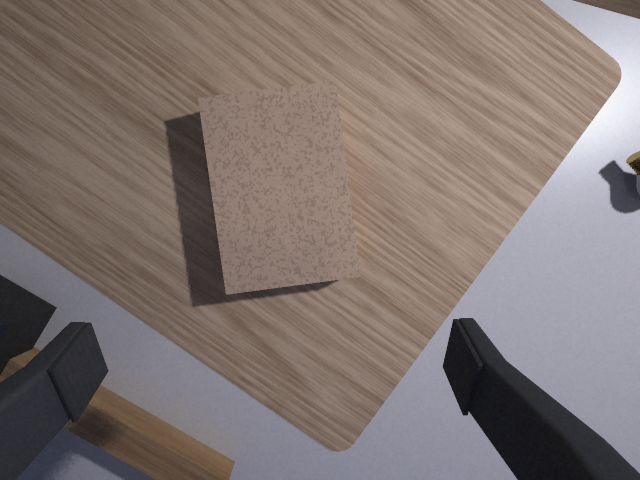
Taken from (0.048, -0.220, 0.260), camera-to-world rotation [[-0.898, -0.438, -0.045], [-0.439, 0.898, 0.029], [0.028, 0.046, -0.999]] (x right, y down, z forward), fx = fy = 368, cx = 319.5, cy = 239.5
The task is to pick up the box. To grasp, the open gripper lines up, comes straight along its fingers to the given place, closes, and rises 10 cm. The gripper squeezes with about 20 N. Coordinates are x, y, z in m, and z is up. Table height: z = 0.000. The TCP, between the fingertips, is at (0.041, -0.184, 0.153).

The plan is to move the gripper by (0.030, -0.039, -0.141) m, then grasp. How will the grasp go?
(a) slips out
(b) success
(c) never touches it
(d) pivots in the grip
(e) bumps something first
b

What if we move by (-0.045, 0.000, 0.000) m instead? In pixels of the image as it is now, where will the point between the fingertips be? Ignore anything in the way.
(412, 409)

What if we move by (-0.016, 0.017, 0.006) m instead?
(297, 430)

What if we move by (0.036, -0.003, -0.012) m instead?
(181, 276)

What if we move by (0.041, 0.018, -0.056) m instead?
(186, 299)
